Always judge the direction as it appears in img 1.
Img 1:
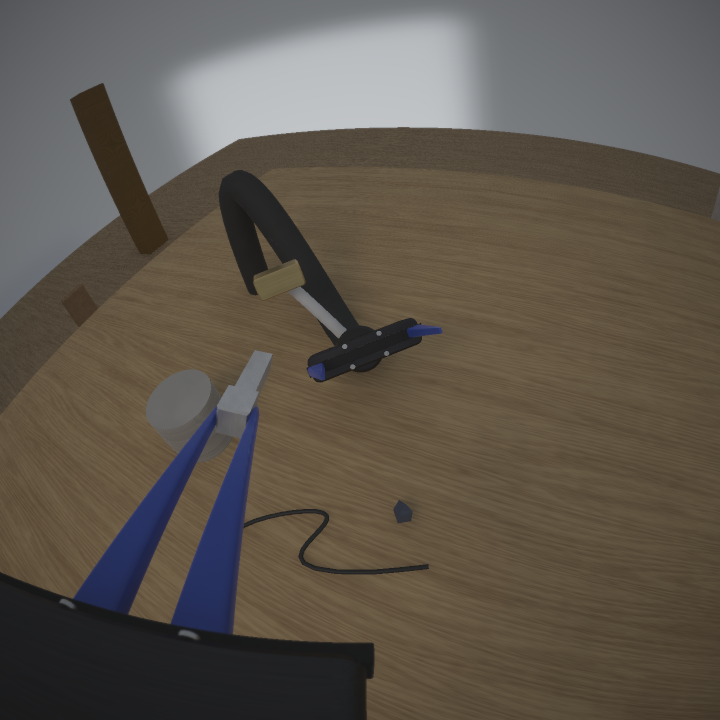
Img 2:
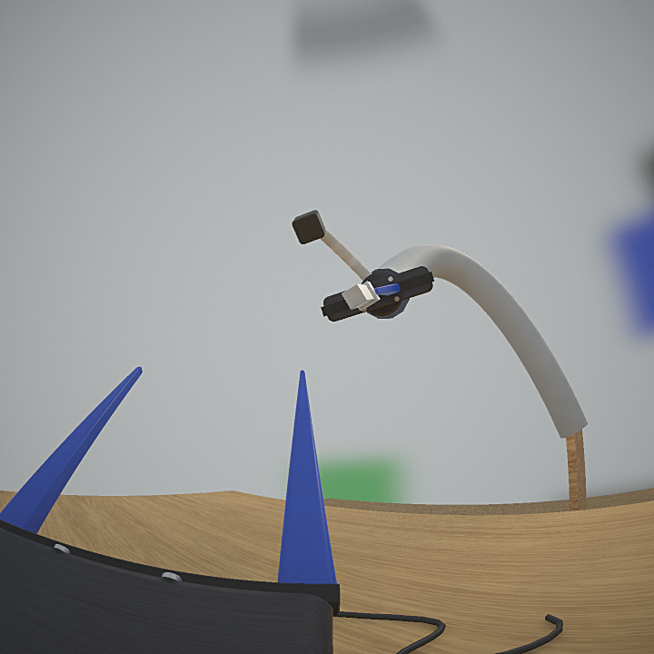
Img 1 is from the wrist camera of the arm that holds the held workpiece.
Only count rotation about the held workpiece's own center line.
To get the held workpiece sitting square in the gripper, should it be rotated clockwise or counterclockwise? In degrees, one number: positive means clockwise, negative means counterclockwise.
-14
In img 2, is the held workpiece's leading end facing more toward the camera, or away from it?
Toward
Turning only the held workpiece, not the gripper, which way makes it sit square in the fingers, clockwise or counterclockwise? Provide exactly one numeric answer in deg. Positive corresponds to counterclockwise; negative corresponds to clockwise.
14
